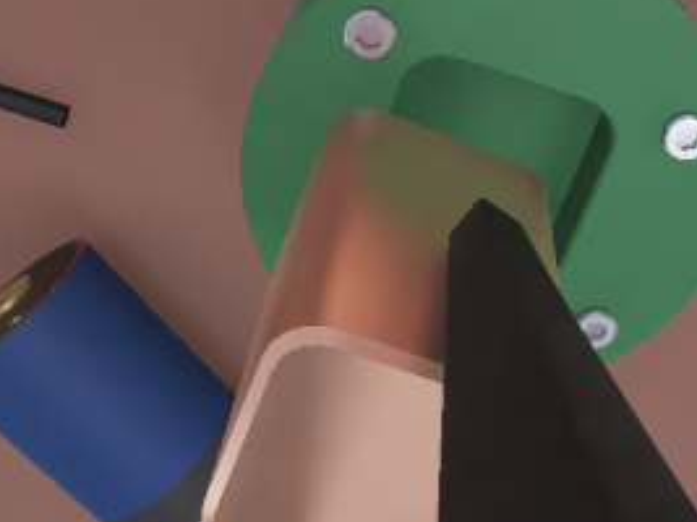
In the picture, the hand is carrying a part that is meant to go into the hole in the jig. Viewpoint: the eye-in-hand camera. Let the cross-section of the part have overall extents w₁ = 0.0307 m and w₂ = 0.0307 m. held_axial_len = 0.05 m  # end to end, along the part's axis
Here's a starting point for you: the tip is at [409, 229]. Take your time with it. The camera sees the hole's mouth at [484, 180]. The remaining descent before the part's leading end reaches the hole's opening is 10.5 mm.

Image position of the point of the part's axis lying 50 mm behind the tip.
[384, 489]
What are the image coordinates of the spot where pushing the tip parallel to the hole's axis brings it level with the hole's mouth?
[412, 195]
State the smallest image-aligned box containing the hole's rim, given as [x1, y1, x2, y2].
[352, 48, 626, 296]
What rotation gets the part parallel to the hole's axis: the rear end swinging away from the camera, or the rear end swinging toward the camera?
toward
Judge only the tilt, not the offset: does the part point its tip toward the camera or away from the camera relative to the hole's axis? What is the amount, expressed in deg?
toward, 2°
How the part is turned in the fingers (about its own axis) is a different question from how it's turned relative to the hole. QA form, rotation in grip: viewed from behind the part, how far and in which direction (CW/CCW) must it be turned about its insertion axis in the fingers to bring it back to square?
15° CW
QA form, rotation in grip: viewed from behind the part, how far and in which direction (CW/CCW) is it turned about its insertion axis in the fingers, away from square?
15° CCW
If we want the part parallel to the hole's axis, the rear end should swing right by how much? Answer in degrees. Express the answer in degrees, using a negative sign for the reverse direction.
1
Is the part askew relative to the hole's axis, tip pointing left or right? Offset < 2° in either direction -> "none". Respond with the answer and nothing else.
none
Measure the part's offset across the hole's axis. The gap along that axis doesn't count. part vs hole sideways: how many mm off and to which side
10.5 mm, left
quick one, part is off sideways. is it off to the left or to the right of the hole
to the left
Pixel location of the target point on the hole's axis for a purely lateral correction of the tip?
[487, 213]
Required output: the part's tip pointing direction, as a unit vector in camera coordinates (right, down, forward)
[0.01, -0.53, 0.85]
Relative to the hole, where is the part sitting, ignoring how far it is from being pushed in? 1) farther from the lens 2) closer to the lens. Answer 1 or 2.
1
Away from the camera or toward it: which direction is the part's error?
Away from the camera.
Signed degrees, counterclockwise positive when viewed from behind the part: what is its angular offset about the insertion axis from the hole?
-4
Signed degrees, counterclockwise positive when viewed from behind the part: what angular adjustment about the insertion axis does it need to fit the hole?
+4
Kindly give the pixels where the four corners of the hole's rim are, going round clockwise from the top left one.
[414, 48], [626, 116], [546, 296], [352, 240]
